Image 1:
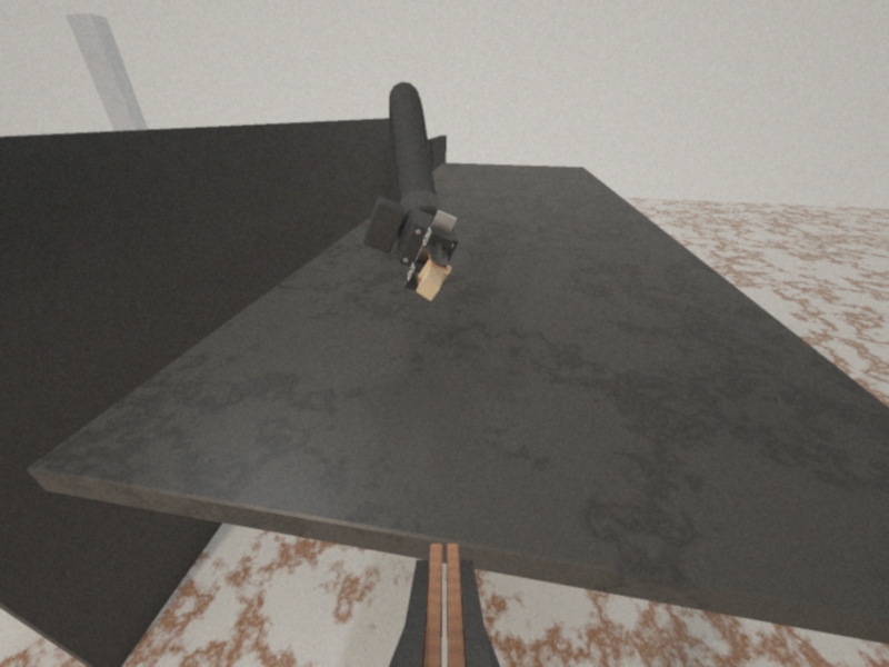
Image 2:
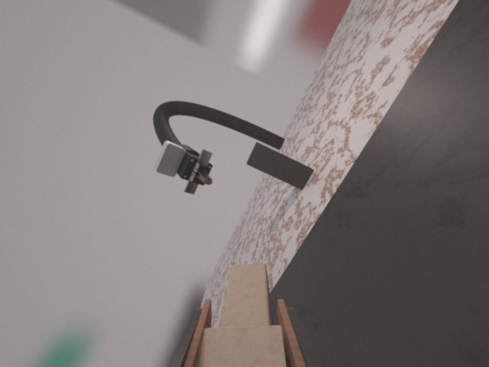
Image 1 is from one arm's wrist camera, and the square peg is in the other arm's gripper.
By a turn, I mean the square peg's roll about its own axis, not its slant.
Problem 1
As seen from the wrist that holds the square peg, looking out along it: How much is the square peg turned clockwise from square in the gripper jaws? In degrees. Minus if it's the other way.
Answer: -7
